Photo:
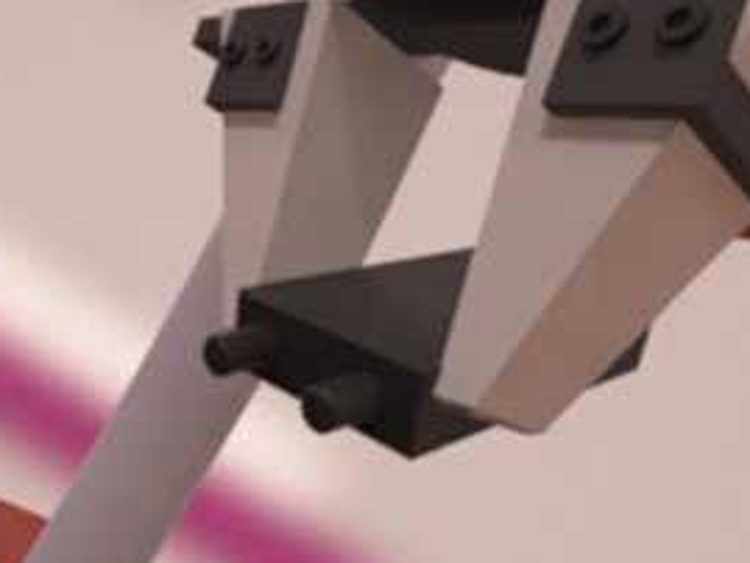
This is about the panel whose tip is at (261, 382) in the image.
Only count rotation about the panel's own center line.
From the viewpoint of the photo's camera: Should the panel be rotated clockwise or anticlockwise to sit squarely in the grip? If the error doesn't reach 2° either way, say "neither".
Anticlockwise
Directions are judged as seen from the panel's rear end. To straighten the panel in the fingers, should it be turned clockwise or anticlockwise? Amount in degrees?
7° clockwise
